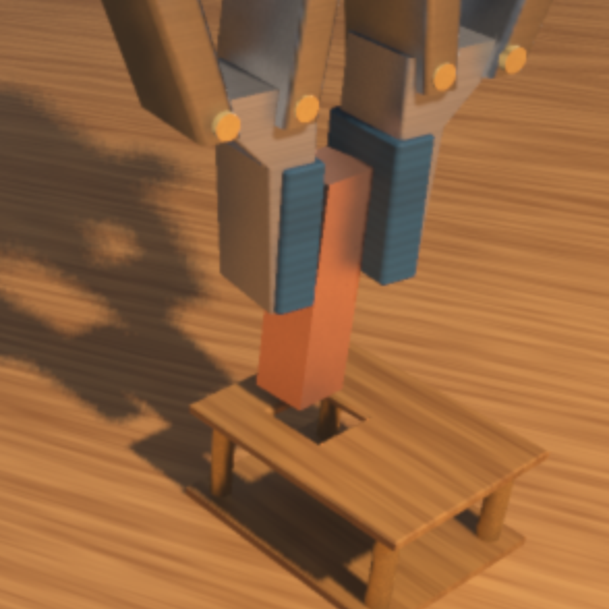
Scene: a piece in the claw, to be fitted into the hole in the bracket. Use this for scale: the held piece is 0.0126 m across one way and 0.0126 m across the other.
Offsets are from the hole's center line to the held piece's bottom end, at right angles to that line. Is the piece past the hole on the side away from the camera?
Yes
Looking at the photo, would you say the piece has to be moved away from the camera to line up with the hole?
No
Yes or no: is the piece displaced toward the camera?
No
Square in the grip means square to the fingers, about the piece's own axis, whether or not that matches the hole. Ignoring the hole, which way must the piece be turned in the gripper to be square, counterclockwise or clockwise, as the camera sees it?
It must be turned clockwise in the gripper.
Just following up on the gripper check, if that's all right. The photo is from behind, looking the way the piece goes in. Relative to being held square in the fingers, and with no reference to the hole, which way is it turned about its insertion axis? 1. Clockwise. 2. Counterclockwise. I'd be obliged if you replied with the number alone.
2
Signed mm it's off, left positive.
4 mm
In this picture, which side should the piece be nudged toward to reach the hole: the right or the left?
It should be nudged toward the right.
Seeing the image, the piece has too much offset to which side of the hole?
The left
